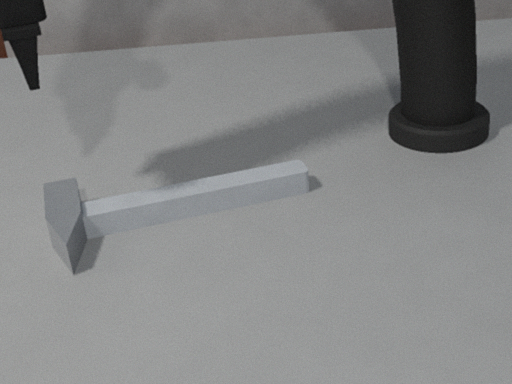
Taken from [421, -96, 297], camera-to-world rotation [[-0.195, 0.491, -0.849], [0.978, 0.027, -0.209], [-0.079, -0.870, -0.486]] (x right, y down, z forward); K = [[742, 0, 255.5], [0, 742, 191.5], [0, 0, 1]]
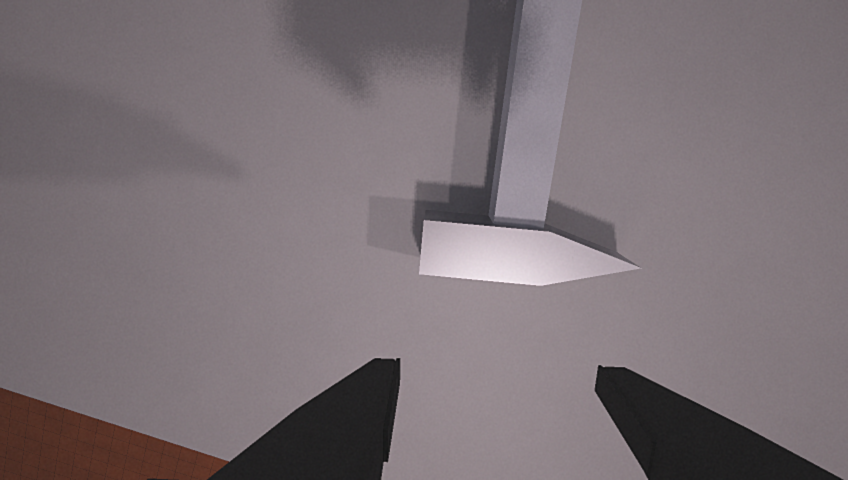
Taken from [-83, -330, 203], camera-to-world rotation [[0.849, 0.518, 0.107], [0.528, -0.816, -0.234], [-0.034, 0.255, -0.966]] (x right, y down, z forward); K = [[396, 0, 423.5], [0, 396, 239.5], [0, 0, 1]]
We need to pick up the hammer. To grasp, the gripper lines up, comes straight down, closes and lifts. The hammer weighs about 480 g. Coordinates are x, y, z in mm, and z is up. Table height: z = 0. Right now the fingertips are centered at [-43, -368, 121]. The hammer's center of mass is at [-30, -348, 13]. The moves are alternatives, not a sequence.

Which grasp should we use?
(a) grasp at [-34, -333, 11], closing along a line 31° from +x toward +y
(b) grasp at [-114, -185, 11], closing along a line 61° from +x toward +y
(a)

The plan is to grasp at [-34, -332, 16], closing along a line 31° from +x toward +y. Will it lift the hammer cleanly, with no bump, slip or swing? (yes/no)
yes

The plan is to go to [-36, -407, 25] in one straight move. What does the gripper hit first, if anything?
Nothing

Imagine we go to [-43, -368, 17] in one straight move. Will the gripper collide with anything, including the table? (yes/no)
yes

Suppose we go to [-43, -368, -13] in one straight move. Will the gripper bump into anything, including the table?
Yes
